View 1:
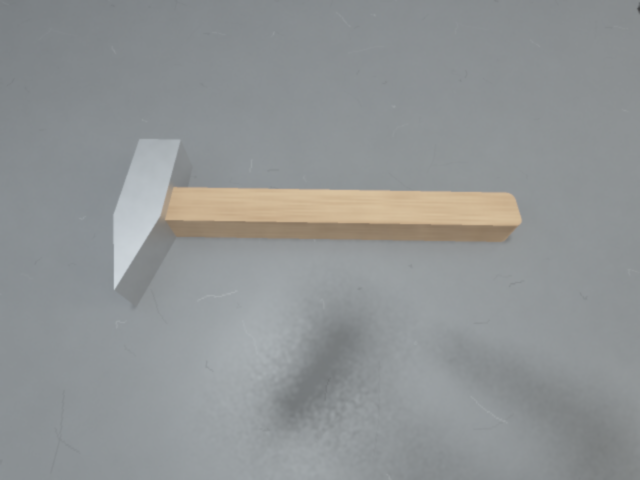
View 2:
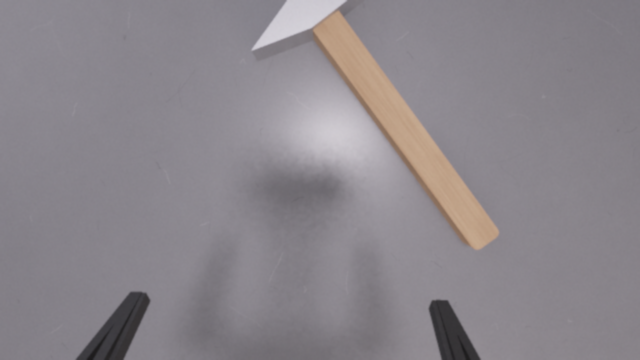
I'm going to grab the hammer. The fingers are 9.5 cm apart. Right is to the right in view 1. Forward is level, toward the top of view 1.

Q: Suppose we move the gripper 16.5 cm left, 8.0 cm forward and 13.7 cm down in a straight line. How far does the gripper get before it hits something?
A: All the way
